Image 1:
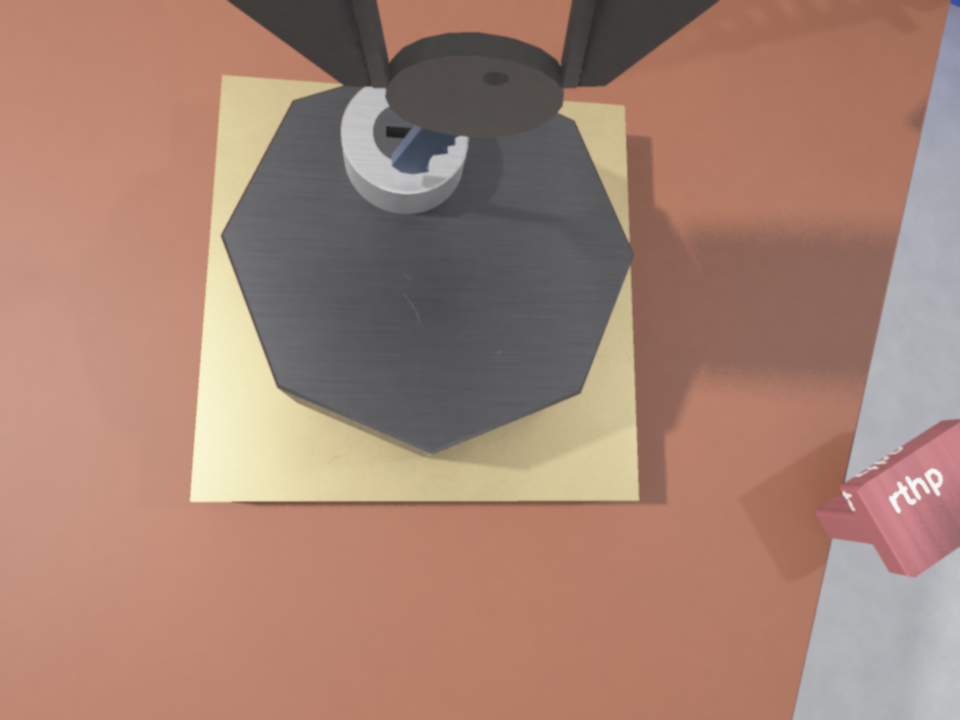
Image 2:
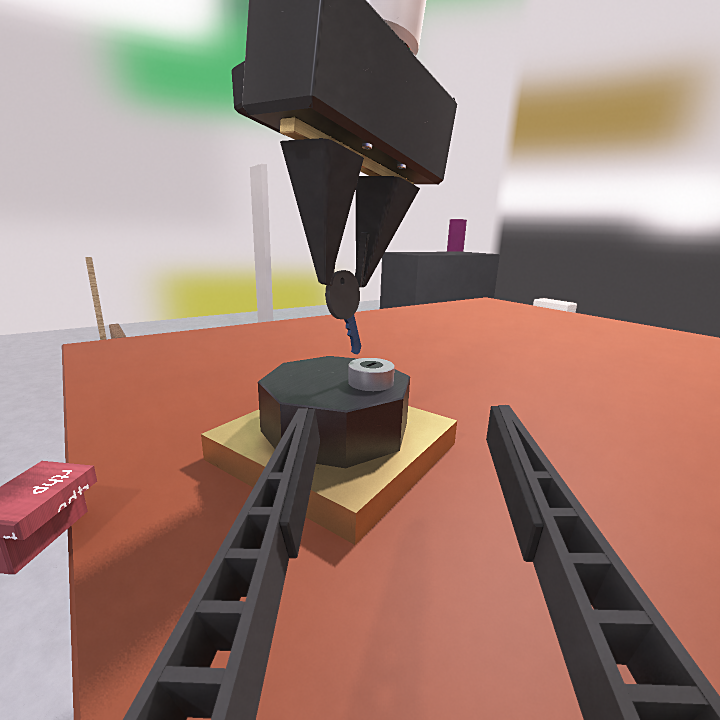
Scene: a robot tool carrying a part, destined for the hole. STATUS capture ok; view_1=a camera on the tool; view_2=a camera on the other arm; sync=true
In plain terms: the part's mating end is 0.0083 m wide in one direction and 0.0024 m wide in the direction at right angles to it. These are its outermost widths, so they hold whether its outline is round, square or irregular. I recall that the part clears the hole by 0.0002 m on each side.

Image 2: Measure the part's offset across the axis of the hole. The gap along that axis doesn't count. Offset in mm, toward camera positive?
-5.6 mm

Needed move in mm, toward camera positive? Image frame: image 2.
5.6 mm

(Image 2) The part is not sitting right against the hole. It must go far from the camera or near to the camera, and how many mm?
Near to the camera, by 5.6 mm.

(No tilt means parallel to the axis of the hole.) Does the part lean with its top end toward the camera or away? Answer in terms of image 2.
toward

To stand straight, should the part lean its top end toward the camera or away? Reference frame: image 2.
away

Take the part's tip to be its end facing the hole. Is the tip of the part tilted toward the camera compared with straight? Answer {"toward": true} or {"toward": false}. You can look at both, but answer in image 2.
{"toward": false}

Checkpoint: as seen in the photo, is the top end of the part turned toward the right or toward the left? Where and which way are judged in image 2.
left

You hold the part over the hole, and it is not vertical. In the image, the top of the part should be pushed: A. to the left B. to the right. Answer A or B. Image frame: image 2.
B

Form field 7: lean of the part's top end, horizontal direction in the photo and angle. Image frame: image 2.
Left, 13°

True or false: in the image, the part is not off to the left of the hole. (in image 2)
False
